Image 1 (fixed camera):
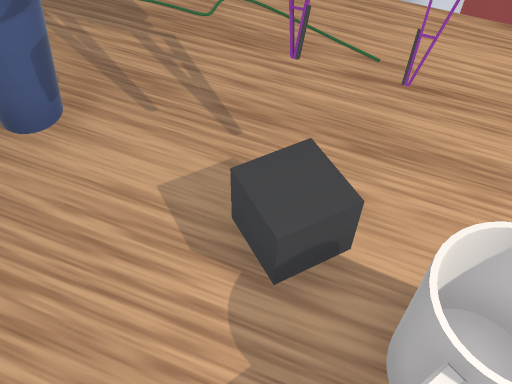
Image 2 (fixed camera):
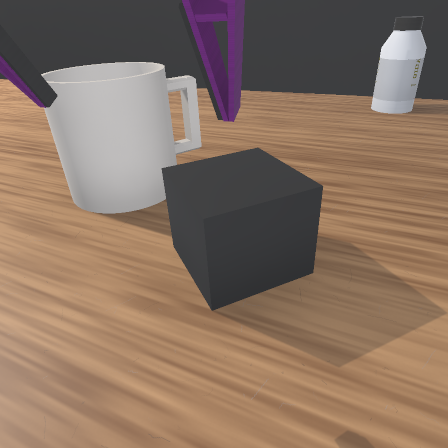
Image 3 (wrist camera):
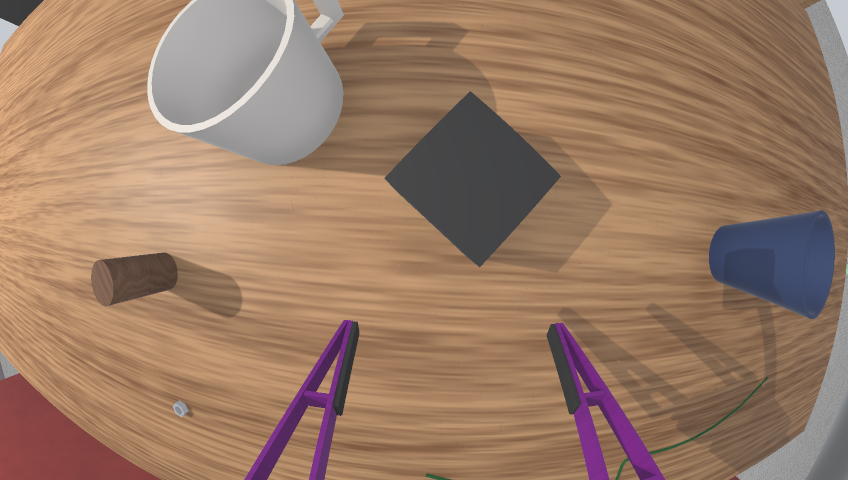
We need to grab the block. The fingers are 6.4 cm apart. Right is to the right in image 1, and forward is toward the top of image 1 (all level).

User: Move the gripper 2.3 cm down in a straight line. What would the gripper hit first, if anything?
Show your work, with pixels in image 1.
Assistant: Path of the gripper's tip: (348, 71) to (343, 101)
Height above the table: 10.0 cm to 7.6 cm
Nothing is in the way.
Answer: Nothing
